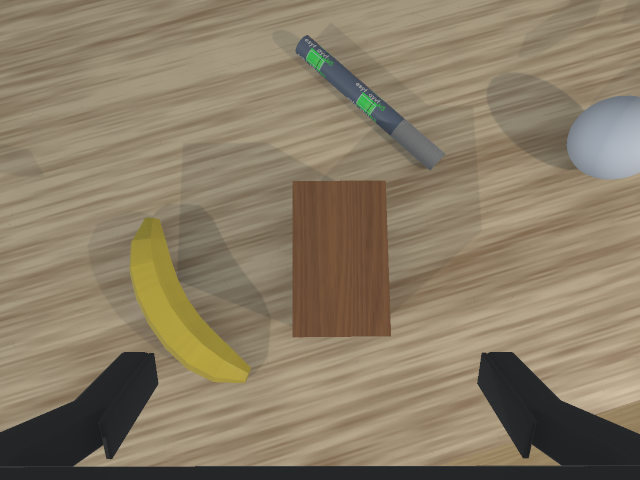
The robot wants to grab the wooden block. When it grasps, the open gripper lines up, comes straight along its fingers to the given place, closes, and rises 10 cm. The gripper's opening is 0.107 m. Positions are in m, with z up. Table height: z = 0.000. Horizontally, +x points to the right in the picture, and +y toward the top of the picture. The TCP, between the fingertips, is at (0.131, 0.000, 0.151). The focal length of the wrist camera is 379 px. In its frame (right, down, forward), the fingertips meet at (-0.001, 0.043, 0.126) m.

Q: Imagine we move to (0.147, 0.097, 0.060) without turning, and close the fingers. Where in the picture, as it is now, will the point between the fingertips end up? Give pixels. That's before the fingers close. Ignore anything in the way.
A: (343, 173)

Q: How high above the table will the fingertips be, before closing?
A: 0.060 m

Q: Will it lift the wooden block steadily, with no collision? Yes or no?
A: No
